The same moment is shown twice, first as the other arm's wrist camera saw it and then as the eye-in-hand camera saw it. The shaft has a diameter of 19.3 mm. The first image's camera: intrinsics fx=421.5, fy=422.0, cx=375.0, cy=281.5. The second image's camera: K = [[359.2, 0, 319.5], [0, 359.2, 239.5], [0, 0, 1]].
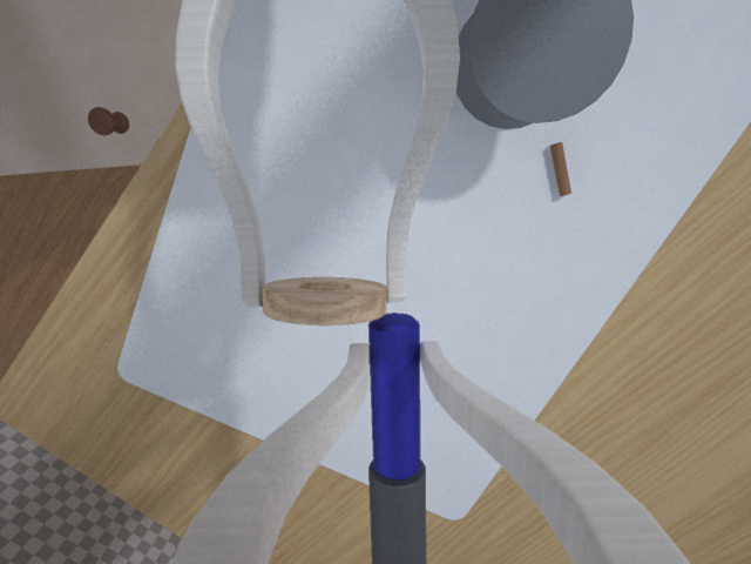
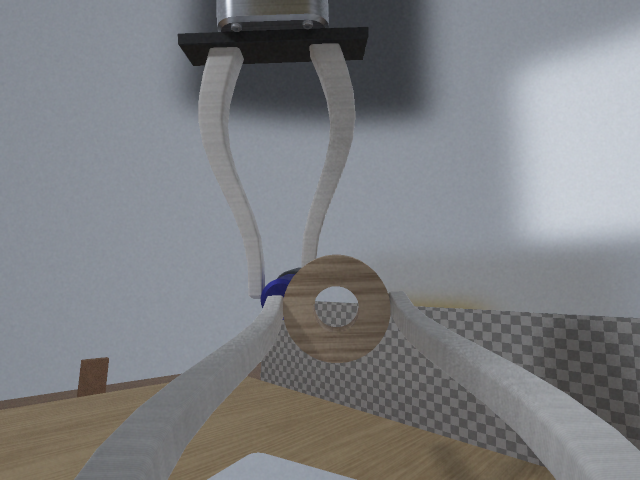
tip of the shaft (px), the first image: (393, 318)
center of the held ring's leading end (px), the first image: (325, 310)
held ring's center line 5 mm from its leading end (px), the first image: (325, 297)
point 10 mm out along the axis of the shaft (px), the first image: (393, 292)
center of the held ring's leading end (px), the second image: (336, 305)
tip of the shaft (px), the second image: (280, 299)
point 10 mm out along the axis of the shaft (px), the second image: (278, 302)
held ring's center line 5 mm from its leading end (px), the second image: (336, 307)
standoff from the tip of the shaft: 3 mm
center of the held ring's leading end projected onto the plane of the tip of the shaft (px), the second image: (336, 304)
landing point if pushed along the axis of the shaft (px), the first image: (326, 318)
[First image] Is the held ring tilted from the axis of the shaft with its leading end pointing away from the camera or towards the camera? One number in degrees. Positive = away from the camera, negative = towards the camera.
-4
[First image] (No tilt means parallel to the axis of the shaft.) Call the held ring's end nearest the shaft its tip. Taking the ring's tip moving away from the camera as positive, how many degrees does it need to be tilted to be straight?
4°
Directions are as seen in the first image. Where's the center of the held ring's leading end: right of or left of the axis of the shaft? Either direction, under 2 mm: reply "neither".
left
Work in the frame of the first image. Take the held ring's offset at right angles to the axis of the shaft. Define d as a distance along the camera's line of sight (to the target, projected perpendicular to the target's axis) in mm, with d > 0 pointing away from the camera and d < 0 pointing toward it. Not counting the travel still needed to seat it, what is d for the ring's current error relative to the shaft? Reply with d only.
4
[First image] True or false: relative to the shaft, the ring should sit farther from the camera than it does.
False
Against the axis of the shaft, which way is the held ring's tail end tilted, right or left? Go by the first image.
right
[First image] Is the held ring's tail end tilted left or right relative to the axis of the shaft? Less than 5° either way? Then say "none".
none
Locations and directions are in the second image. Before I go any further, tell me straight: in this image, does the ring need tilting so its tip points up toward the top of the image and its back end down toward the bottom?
No
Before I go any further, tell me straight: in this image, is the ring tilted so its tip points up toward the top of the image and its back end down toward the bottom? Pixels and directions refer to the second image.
Yes
